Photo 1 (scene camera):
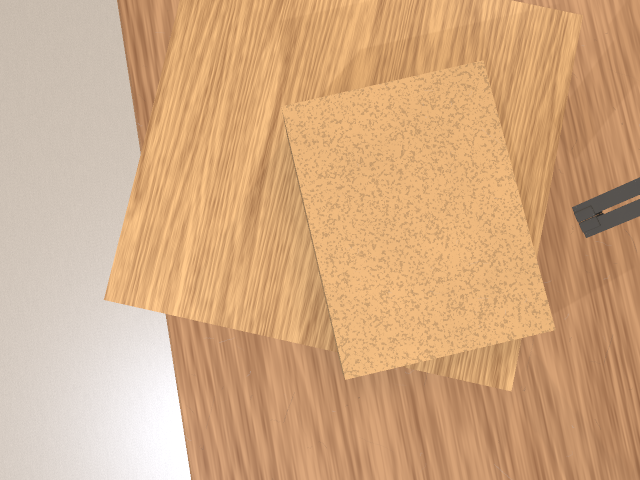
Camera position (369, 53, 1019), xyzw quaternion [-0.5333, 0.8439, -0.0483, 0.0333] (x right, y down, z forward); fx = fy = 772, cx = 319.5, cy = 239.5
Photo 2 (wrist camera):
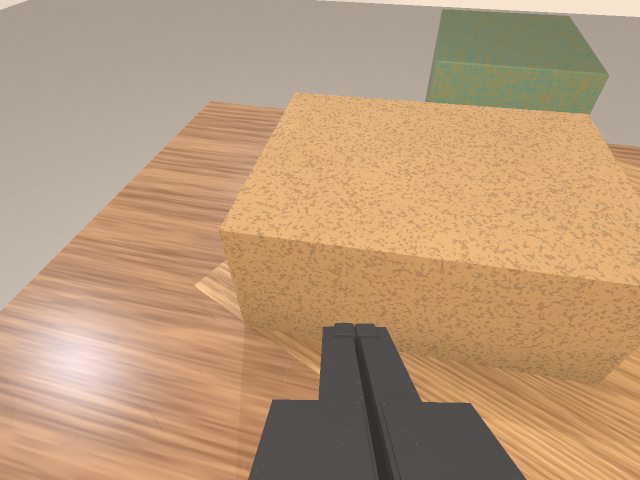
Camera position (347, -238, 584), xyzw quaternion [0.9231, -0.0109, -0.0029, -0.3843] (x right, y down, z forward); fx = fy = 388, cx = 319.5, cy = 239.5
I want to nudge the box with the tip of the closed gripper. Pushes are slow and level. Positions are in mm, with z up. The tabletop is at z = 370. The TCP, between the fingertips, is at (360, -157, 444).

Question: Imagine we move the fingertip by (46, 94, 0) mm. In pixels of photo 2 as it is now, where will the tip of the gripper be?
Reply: (420, 196)

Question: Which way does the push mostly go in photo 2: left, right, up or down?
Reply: up

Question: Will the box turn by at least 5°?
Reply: No.

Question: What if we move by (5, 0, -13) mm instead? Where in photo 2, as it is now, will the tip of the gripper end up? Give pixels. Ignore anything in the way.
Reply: (363, 360)

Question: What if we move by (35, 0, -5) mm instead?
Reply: (438, 349)

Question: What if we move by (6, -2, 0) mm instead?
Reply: (370, 348)

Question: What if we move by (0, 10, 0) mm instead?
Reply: (352, 323)

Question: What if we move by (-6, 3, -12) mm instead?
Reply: (337, 353)

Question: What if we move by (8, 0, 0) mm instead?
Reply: (374, 344)

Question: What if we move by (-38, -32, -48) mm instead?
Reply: (266, 470)

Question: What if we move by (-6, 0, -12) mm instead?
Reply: (338, 360)
